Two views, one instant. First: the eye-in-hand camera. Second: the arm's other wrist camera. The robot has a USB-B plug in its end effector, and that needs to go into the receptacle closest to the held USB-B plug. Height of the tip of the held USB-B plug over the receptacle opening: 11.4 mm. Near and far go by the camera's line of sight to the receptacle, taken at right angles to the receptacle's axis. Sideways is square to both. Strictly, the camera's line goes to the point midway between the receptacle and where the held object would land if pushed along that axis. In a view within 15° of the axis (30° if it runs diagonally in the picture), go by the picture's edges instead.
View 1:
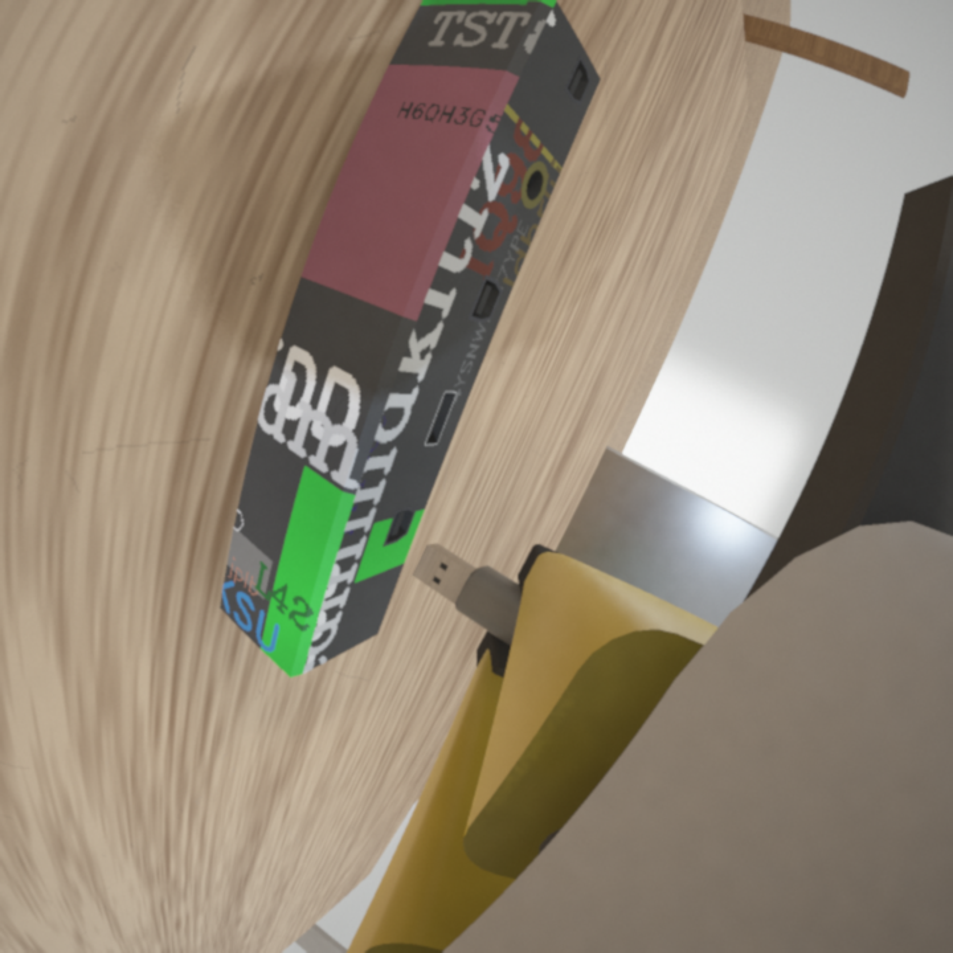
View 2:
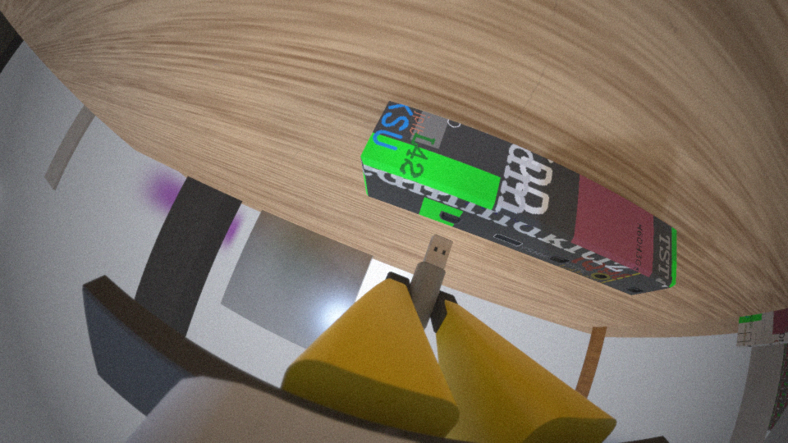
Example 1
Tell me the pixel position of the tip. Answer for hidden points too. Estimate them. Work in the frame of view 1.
(427, 558)
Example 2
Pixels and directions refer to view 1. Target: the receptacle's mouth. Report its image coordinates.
(400, 525)
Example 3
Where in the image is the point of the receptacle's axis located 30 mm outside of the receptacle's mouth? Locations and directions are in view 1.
(505, 593)
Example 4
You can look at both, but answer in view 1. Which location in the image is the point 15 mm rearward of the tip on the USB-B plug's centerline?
(482, 593)
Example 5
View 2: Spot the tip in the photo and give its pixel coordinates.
(441, 239)
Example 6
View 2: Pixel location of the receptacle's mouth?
(450, 218)
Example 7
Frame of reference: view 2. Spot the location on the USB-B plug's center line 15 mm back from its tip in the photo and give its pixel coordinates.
(429, 274)
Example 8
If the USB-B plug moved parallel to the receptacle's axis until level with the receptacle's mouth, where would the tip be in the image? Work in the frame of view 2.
(449, 214)
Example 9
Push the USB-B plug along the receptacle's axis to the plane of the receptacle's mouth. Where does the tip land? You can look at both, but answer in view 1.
(389, 532)
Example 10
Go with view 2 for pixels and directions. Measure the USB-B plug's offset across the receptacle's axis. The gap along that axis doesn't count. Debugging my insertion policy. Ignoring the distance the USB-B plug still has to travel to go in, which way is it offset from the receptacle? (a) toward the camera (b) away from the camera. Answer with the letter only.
a
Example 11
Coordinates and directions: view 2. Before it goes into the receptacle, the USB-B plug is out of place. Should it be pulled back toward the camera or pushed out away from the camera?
Pushed out
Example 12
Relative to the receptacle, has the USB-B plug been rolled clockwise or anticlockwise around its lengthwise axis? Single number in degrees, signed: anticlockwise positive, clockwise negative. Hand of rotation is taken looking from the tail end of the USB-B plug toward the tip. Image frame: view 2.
-9
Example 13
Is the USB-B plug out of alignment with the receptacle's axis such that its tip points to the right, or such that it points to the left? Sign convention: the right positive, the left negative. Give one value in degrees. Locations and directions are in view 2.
0
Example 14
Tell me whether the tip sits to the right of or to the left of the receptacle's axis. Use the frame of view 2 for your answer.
left
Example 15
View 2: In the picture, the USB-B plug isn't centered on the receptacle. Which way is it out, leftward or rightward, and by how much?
Leftward, 1 mm
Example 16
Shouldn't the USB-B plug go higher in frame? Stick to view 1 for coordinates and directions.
Yes
